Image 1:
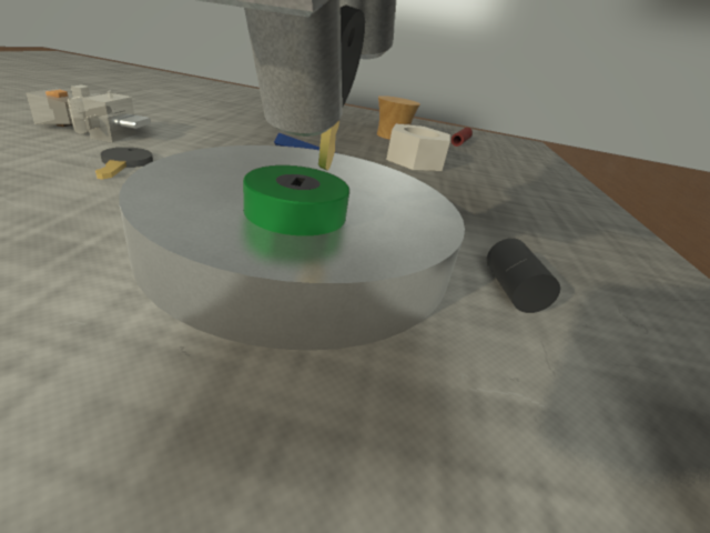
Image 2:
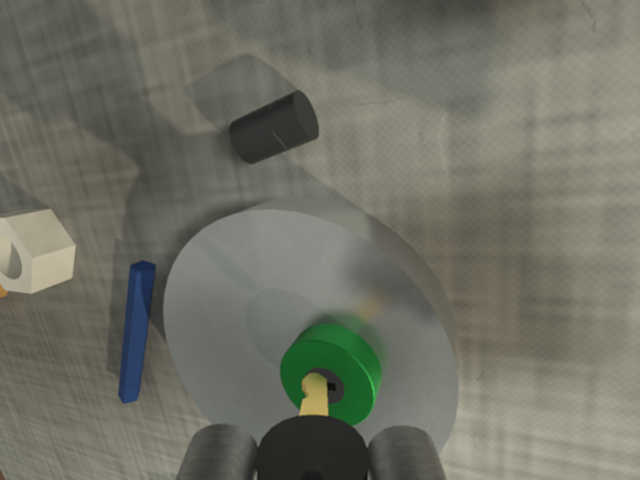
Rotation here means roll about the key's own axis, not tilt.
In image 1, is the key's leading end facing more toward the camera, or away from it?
away
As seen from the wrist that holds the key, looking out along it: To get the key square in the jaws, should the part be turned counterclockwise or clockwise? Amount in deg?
0 degrees
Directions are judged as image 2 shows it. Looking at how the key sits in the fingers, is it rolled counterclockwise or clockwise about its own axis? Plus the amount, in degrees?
0 degrees
